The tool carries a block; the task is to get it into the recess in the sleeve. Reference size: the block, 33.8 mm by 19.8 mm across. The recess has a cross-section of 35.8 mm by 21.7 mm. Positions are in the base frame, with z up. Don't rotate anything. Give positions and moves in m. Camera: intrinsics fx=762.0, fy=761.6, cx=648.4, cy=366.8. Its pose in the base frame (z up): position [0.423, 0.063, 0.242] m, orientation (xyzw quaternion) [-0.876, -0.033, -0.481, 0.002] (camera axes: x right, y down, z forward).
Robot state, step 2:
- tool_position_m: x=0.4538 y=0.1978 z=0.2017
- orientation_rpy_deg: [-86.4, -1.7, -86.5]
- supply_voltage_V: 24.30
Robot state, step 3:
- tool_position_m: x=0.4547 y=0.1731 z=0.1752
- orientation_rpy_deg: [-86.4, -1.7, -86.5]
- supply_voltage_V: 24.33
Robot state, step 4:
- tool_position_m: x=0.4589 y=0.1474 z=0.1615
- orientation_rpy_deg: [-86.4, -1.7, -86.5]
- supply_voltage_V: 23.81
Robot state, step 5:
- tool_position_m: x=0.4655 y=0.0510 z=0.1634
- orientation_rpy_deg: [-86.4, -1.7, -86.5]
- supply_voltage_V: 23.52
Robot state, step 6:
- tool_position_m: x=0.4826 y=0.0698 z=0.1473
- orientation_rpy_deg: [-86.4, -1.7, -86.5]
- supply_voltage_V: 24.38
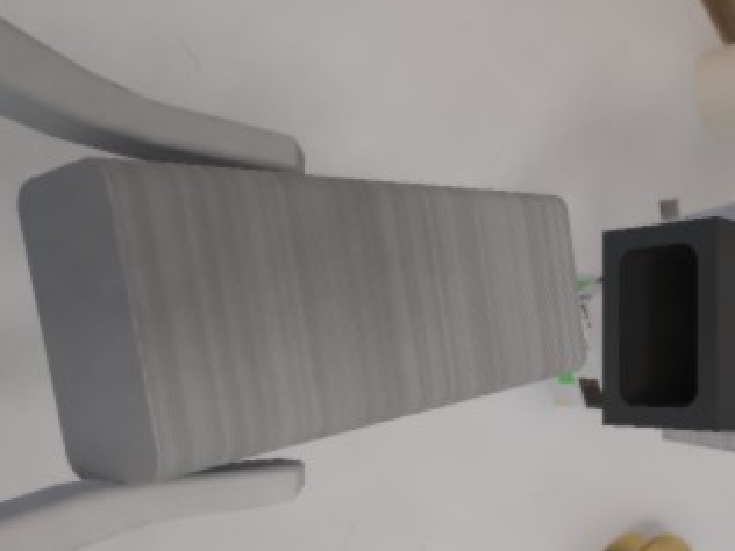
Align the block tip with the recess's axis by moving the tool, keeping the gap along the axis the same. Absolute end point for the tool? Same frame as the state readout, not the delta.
x=0.4825 y=0.0637 z=0.1544
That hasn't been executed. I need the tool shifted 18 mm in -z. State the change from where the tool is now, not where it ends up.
x=0.0000 y=0.0000 z=-0.0180
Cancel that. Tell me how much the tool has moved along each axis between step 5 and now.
x=0.0171 y=0.0188 z=-0.0161
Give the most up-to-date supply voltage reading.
24.38 V
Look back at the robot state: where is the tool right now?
x=0.4826 y=0.0698 z=0.1473
